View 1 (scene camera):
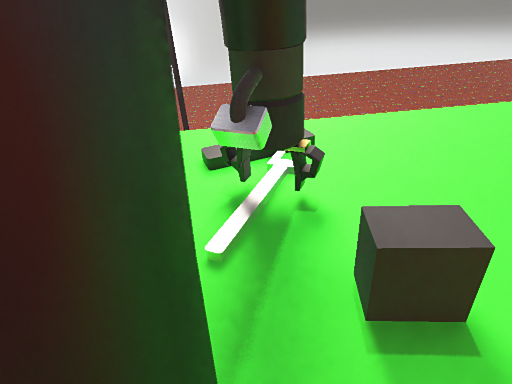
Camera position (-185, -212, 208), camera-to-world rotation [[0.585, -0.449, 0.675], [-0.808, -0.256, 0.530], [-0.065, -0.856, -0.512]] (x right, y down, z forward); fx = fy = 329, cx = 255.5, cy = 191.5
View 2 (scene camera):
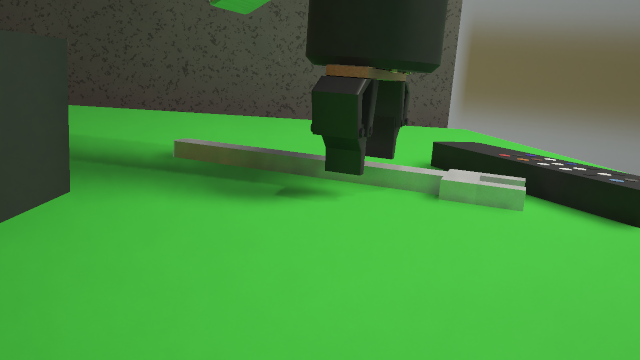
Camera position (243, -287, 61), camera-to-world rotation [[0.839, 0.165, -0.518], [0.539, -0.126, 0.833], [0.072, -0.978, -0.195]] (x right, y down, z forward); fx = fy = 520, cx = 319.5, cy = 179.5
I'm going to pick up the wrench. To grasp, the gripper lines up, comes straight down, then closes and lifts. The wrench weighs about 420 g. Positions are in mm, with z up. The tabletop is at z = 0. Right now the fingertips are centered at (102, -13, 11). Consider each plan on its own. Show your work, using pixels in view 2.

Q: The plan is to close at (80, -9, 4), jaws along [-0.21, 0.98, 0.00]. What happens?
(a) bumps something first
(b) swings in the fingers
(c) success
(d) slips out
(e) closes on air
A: Open fingertips: (316, 177) and (350, 162)
Their height above the table: 4 mm
Way in: clear.
The fingers overlap it by 7 mm from their tips.
Width at the pads: 18 mm
Once gripped, the pads press on it head-on.
Weight: about 420 g
Center of mass: (347, 169), 9 mm horizontally from the middle of where it's gripped
The pads can hold that.
Answer: c

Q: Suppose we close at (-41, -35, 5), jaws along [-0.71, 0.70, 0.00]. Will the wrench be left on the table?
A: Open fingertips: (172, 139) and (167, 152)
Their height above the table: 5 mm
Way in: clear.
The fingers overlap it by 6 mm from their tips.
They only catch its edge, so the first finger pushes it aside.
Answer: Yes

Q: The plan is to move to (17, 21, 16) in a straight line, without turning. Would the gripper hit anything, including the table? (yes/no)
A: Path of the gripper's tip: (363, 163) to (283, 135)
Height above the table: 11 mm to 16 mm
Nothing is in the way.
Answer: no

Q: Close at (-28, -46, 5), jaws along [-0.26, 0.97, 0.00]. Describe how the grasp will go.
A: Open fingertips: (140, 156) and (195, 145)
Their height above the table: 5 mm
Way in: clear.
The fingers overlap it by 7 mm from their tips.
Width at the pads: 18 mm
Once gripped, the pads press on it head-on.
Weight: about 420 g
Center of mass: (347, 169), 119 mm horizontally from the middle of where it's gripped
That's more twist than the pads can resist.
Answer: It swings in the fingers, since they grip too far from its center of mass.

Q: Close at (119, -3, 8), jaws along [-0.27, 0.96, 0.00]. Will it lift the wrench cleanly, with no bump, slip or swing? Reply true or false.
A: Open fingertips: (387, 182) and (403, 165)
Their height above the table: 8 mm
Way in: clear.
The fingers overlap it by 3 mm from their tips.
Width at the pads: 19 mm
Once gripped, the pads press on it head-on.
Weight: about 420 g
Center of mass: (347, 169), 31 mm horizontally from the middle of where it's gripped
The pads can hold that.
Answer: true

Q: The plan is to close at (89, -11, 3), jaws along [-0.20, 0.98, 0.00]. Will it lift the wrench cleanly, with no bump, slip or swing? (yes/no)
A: Open fingertips: (327, 181) and (360, 166)
Their height above the table: 3 mm
Way in: clear.
The fingers overlap it by 8 mm from their tips.
Width at the pads: 18 mm
Once gripped, the pads press on it head-on.
Weight: about 420 g
Center of mass: (347, 169), 1 mm horizontally from the middle of where it's gripped
The pads can hold that.
Answer: yes

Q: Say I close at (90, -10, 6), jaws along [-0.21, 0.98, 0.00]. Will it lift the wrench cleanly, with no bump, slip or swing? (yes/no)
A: Open fingertips: (331, 178) and (362, 163)
Their height above the table: 6 mm
Way in: clear.
The fingers overlap it by 6 mm from their tips.
Width at the pads: 18 mm
Once gripped, the pads press on it head-on.
Weight: about 420 g
Center of mass: (347, 169), 1 mm horizontally from the middle of where it's gripped
The pads can hold that.
Answer: yes
